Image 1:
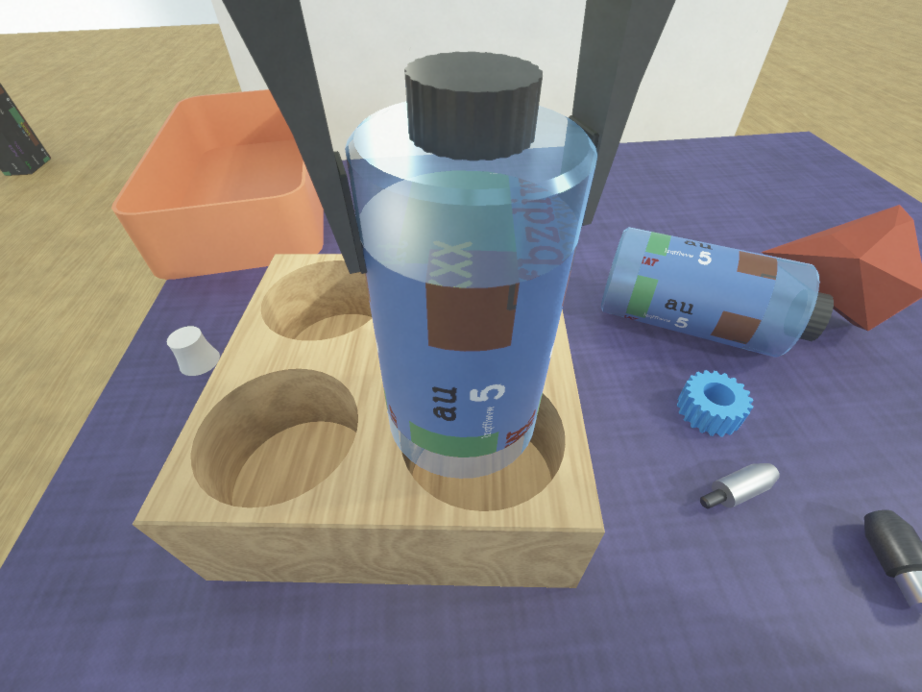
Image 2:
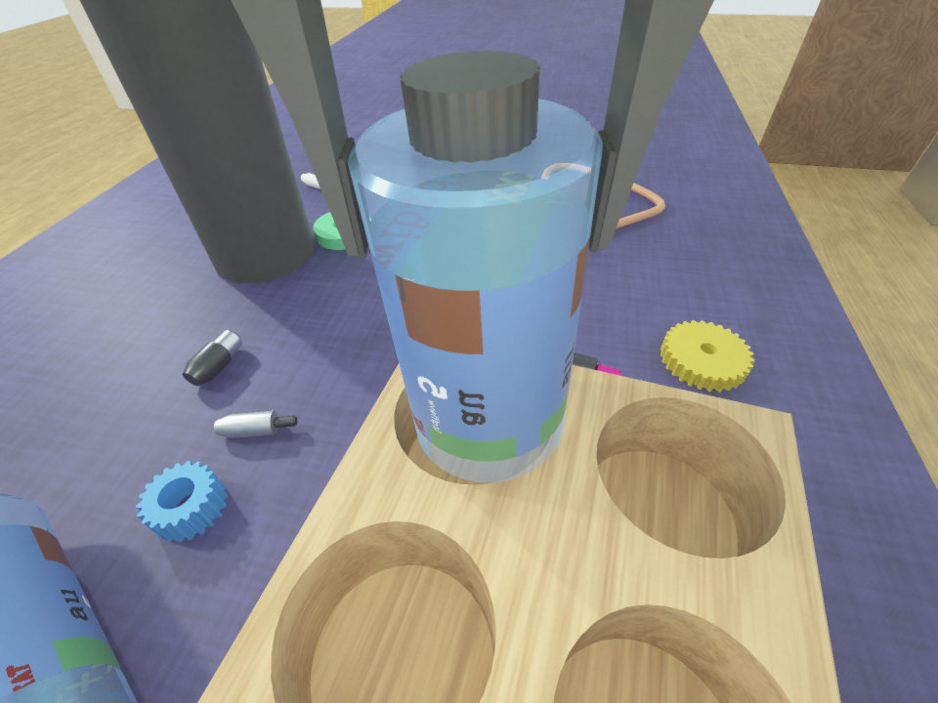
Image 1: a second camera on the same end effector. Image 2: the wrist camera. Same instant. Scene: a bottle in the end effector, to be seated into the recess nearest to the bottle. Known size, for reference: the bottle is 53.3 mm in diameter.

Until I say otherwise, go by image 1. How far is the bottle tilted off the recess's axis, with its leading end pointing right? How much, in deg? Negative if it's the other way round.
-2.4
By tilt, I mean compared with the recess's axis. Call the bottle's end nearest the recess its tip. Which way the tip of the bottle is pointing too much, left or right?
It points too much to the left.
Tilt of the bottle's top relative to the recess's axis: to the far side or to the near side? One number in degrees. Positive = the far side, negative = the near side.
0.5
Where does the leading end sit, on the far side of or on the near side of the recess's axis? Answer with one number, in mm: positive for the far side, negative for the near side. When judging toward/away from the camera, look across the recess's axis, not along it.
4.4
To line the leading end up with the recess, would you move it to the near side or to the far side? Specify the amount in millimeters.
4.4 mm to the near side
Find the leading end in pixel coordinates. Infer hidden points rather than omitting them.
[461, 414]
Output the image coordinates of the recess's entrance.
[482, 431]
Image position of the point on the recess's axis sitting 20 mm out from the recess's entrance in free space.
[482, 398]
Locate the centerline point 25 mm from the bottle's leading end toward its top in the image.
[463, 370]
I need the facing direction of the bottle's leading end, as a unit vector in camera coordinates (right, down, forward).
[-0.02, 0.70, 0.72]
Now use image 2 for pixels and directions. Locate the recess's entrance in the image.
[473, 411]
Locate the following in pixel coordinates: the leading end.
[489, 418]
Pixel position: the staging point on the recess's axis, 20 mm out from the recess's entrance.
[472, 377]
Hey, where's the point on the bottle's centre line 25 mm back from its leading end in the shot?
[486, 373]
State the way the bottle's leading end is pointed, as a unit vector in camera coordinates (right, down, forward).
[0.06, 0.69, 0.72]
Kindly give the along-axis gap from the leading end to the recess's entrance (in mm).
4.4
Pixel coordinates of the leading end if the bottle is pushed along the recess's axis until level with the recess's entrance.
[489, 425]
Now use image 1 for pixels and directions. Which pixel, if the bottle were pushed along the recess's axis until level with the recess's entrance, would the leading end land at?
[462, 421]
